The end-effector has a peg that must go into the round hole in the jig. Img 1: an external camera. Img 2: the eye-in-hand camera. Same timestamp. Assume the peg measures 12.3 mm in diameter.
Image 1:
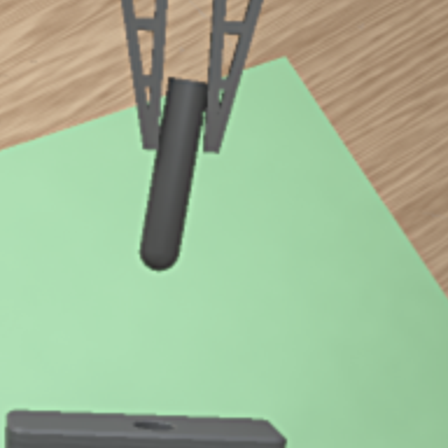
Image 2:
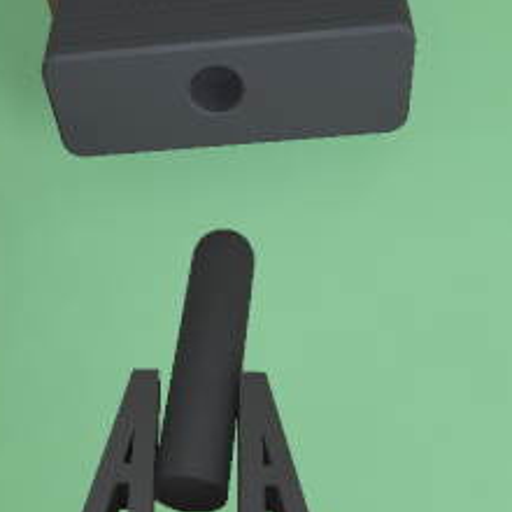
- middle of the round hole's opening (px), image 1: (154, 425)
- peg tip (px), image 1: (156, 270)
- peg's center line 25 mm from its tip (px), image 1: (170, 188)
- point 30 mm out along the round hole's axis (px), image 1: (160, 329)
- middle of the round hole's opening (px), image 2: (215, 91)
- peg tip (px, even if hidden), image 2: (226, 238)
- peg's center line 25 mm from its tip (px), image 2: (212, 336)
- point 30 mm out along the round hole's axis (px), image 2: (215, 177)
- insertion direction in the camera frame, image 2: [0.01, -0.81, 0.59]
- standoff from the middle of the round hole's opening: 47.8 mm
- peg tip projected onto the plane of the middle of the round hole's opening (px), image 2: (226, 92)
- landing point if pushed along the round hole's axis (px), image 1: (146, 424)
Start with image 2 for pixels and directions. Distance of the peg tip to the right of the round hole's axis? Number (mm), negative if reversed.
2.4
